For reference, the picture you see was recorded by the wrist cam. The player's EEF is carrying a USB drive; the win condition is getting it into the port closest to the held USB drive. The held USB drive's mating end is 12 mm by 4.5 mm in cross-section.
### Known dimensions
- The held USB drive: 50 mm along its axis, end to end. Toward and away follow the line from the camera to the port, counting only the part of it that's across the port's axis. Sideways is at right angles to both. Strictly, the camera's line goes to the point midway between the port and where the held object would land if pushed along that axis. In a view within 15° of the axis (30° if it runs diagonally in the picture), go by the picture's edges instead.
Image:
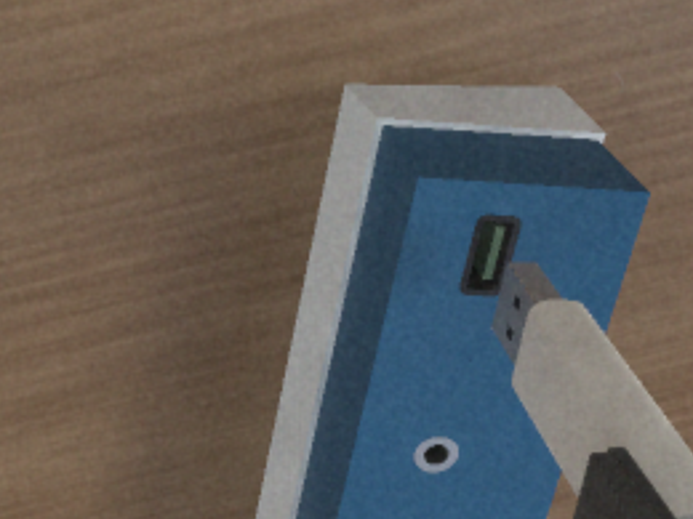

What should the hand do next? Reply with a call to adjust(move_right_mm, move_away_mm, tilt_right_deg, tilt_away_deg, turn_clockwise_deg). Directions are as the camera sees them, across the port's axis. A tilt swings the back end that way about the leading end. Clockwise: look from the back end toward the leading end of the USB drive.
adjust(0.5, -0.6, 1, 0, 3)
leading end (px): [513, 295]
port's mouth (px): [490, 256]
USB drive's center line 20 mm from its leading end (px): [571, 383]
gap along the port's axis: 9.4 mm
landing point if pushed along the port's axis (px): [489, 260]
